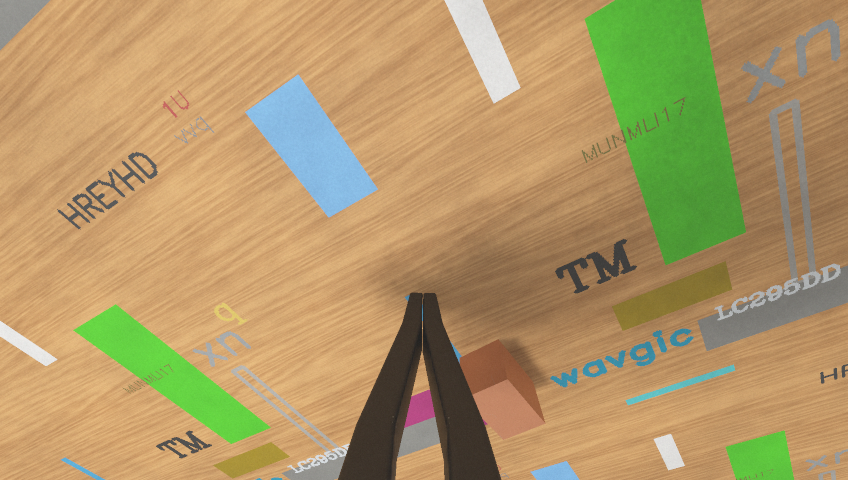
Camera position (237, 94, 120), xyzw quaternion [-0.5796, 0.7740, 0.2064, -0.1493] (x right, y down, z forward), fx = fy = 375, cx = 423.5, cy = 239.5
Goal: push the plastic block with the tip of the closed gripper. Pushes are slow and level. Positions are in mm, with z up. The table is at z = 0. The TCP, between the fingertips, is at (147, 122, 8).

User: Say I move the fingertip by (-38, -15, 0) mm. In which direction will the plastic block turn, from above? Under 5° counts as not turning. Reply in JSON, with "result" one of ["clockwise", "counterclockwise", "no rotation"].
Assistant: {"result": "no rotation"}
